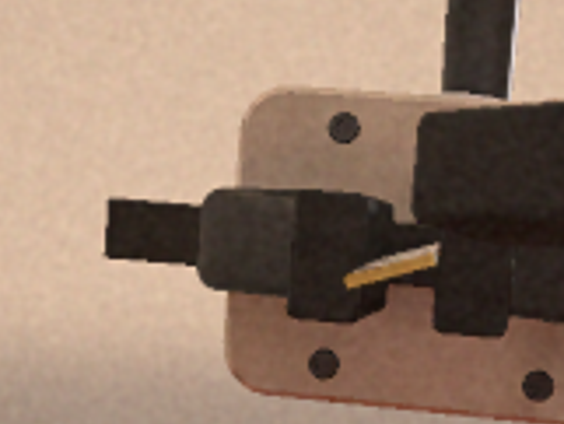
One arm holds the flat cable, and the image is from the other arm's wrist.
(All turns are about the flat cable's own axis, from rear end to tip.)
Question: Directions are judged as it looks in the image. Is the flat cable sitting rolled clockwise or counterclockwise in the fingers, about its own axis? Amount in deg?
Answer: 20° counterclockwise
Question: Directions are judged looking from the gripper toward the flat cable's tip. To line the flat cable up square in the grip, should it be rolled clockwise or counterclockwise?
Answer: Counterclockwise
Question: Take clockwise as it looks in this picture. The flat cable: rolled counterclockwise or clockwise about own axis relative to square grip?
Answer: Counterclockwise
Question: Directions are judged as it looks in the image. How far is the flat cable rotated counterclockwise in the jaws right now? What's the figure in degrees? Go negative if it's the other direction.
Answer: +20
